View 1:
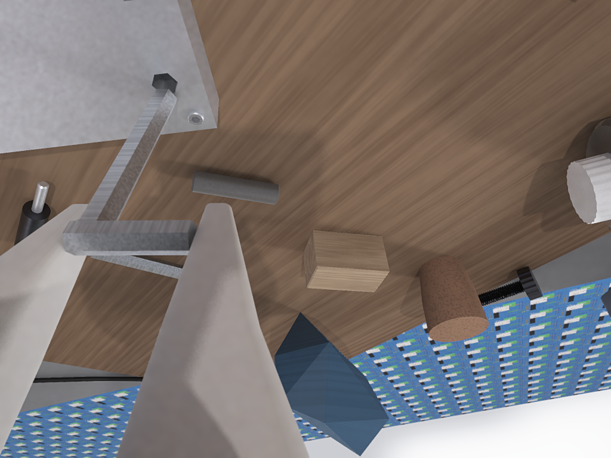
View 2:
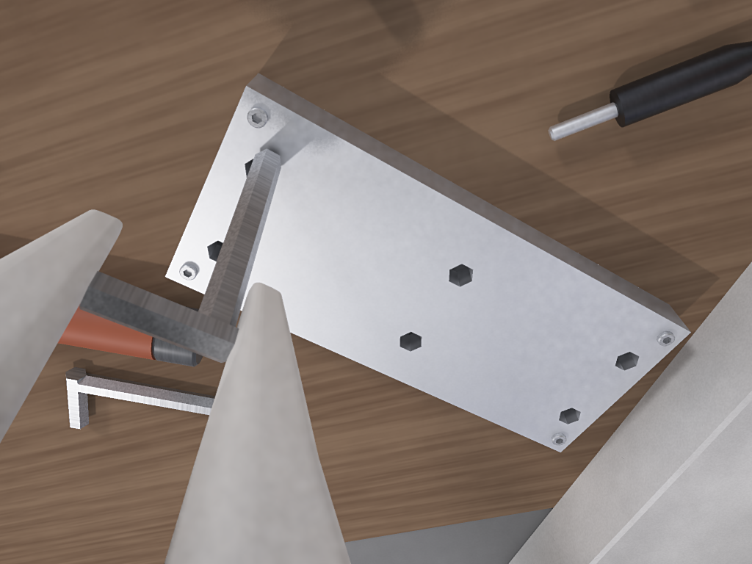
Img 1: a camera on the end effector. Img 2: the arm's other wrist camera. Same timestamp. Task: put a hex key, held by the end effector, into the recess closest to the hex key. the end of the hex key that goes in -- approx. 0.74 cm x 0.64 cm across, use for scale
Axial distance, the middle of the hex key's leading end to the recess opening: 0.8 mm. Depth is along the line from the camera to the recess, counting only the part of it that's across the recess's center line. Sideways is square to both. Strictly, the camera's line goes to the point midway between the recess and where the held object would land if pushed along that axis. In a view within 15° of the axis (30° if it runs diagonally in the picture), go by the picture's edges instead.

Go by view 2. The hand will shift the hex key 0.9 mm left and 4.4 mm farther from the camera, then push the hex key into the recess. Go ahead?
No. Tilt the hex key's tail end 5 degrees left and 10 degrees closer to the camera, pivoting on its tip. Turn it 3 degrees counterclockwise, as seen from its tail end. Then make that move, and guide it straight in.
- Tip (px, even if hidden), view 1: (165, 98)
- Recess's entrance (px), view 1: (164, 83)
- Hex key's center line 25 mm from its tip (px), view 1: (141, 142)
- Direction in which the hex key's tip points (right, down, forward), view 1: [0.03, -0.69, 0.73]
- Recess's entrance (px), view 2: (258, 171)
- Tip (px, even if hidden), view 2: (268, 160)
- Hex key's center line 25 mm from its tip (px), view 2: (250, 217)
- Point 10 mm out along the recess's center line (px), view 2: (250, 185)
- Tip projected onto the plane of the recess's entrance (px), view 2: (269, 159)
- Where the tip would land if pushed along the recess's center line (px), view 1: (165, 96)
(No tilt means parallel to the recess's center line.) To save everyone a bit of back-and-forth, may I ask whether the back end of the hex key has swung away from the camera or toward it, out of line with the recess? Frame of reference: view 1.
Toward
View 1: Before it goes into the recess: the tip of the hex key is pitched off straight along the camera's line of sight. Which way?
Away from the lens
